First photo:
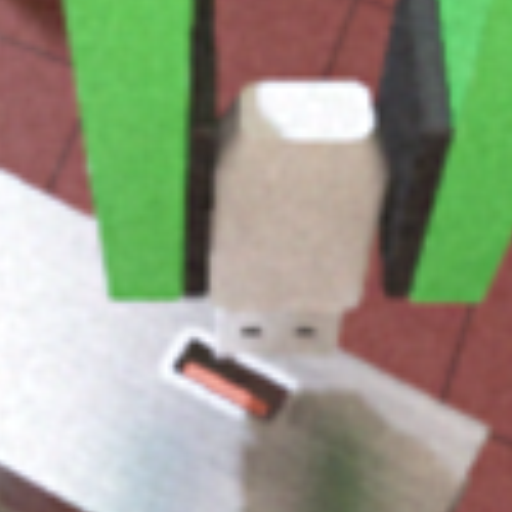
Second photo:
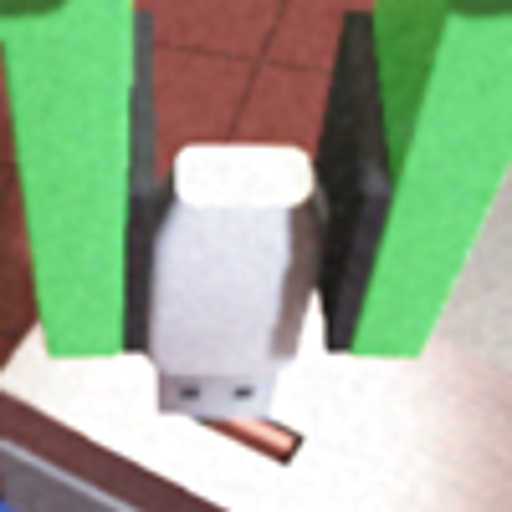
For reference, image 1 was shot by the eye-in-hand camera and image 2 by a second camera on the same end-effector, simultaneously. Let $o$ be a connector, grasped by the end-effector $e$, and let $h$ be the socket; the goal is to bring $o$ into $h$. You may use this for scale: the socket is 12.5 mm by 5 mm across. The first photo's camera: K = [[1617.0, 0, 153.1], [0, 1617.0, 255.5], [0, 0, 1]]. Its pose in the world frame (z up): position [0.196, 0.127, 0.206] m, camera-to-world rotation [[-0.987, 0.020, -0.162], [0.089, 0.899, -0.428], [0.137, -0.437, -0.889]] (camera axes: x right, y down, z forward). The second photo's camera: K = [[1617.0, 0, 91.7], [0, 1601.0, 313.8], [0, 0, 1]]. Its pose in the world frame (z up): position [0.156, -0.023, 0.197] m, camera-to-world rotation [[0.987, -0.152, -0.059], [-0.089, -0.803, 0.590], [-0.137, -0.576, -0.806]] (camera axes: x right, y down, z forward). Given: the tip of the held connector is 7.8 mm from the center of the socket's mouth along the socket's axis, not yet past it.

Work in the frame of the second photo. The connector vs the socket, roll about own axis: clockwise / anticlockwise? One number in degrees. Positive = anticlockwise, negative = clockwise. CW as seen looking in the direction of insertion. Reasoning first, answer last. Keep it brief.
Across its tip, its midline runs from x=153, y=400 to x=271, y=400
Matched to the socket, that would run from x=161, y=373 to x=265, y=426
So it's rolled about 31° anticlockwise
=> +31
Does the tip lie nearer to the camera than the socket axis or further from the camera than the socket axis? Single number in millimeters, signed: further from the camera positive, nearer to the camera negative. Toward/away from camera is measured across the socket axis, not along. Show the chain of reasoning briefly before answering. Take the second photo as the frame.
The second photo: tip at x=212, y=400, socket at x=246, y=427
The first photo: tip at x=273, y=338, socket at x=230, y=379
Let g be the gap along the axis, d the offset away from the second photo's camera, and s the offset to the right in the second photo
s ≈ -3.8 mm
In the second photo it looks 2.3 mm out along the axis: 0.47 g + 0.88 d + 0.02 s = 2.3
In the first photo it looks 4.7 mm out along the axis: 0.44 g - 0.9 d = 4.7
Solving: g = 7.7 mm, d = -1.4 mm
=> -1.4
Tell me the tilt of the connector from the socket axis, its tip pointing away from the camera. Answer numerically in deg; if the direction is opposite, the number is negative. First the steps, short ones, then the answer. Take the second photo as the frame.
If it were straight, the connector would be seen about 29° from end-on
It's seen about 28° from end-on
Its rear end leans 29 - 28 = 1° nearer to the camera, so its tip points further from the camera
=> +1
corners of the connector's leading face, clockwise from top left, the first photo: x=214, y=318, x=331, y=318, x=334, y=357, x=215, y=357
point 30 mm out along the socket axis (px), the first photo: x=250, y=232
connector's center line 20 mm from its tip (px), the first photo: x=287, y=234
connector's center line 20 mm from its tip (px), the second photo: x=226, y=298
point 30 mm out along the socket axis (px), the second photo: x=267, y=274
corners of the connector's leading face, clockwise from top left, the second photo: x=153, y=380, x=270, y=380, x=272, y=419, x=153, y=419
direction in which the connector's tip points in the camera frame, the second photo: [0.00, 0.51, 0.86]
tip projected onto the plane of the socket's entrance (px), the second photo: x=209, y=434
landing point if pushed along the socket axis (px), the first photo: x=267, y=372
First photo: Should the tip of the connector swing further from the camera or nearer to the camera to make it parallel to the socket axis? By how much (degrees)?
0°
